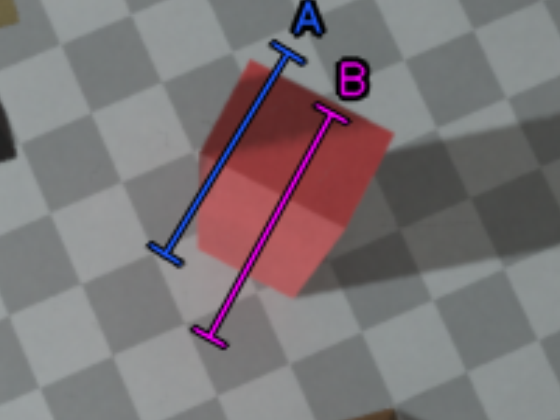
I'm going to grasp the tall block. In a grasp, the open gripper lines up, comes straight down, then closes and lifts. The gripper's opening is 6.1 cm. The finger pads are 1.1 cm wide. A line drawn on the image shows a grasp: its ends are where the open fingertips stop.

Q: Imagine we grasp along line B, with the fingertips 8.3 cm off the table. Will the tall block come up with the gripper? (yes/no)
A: yes
